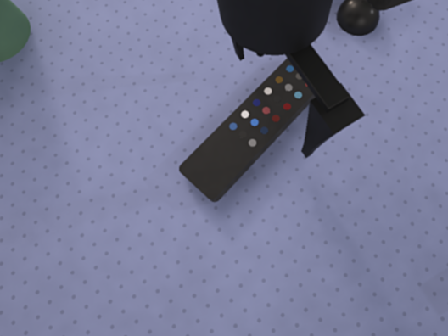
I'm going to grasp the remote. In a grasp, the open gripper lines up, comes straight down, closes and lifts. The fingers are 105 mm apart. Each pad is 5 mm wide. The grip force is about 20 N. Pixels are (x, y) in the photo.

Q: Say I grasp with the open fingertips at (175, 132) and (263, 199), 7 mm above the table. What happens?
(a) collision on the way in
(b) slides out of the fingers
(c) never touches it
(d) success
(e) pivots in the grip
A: d
